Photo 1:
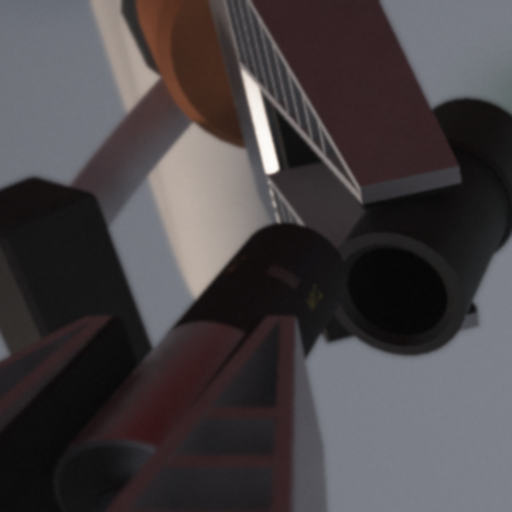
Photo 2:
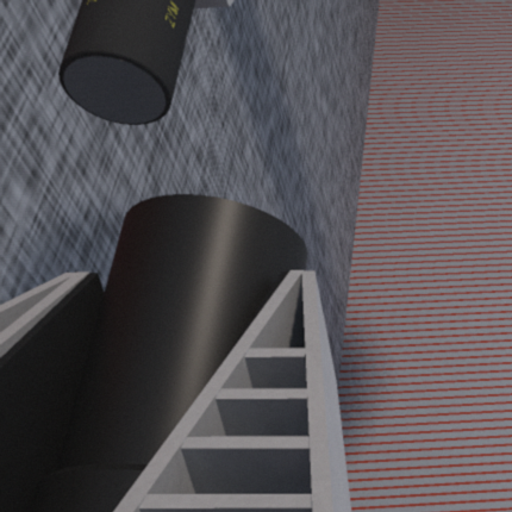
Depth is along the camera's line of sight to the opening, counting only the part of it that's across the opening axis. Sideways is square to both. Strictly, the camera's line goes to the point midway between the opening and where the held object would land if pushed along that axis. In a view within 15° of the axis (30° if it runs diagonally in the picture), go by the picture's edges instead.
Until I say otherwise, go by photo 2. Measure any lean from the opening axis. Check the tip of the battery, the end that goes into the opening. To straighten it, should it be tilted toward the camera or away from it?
Away from it

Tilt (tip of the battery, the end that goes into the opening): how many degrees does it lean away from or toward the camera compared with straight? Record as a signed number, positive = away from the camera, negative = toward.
-6°

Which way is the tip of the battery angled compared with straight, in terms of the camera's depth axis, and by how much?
Toward the camera, 6°

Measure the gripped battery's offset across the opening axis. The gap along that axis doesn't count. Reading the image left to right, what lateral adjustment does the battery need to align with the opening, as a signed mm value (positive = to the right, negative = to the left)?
+17 mm

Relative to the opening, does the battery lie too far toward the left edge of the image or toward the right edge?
It lies too far toward the left edge.

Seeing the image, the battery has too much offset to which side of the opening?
The left
